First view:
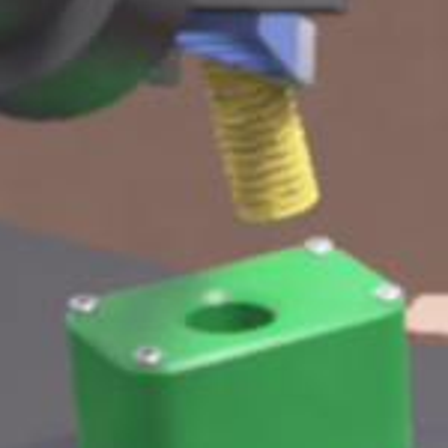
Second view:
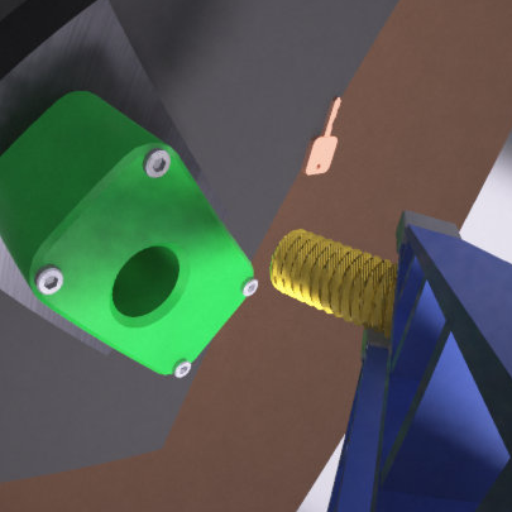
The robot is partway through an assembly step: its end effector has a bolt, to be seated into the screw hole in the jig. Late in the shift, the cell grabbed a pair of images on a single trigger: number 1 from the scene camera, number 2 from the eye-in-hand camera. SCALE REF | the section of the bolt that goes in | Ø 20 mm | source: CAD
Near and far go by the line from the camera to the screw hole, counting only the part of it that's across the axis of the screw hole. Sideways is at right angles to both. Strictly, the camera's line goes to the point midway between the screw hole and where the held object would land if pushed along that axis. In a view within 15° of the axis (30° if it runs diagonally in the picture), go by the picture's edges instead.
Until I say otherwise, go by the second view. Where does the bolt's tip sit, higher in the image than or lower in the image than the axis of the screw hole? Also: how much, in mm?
28.9 mm higher
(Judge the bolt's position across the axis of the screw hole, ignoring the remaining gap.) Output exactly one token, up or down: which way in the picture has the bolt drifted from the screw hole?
up
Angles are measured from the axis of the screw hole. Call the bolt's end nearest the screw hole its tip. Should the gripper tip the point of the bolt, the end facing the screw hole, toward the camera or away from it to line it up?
Toward the camera
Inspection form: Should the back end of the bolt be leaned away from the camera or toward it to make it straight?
The back end should be leaned 6° away from the camera.
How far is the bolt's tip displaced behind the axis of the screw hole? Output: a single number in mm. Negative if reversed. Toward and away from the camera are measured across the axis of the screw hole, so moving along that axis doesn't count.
33.8
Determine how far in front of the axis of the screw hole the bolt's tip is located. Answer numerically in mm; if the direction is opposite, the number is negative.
-33.8
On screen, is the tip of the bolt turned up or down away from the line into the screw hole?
down
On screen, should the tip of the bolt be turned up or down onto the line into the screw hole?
up
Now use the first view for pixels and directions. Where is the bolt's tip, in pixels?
(277, 205)
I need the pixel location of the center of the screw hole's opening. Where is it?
(229, 311)
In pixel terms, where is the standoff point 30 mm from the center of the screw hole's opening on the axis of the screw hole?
(221, 187)
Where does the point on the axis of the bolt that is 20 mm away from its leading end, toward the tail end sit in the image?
(257, 126)
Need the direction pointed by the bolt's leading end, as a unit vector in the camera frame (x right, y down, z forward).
[0.17, 0.90, 0.41]
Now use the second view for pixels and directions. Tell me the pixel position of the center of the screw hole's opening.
(151, 287)
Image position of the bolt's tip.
(290, 259)
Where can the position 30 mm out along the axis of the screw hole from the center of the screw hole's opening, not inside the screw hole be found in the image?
(234, 362)
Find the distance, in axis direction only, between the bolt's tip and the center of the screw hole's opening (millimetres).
7.5
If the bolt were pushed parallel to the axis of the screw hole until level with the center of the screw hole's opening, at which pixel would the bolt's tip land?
(272, 247)
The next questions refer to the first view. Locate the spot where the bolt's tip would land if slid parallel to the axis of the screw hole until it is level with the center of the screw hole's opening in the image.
(279, 235)
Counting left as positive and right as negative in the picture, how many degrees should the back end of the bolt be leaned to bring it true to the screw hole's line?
-10°
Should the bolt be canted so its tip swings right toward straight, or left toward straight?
Left
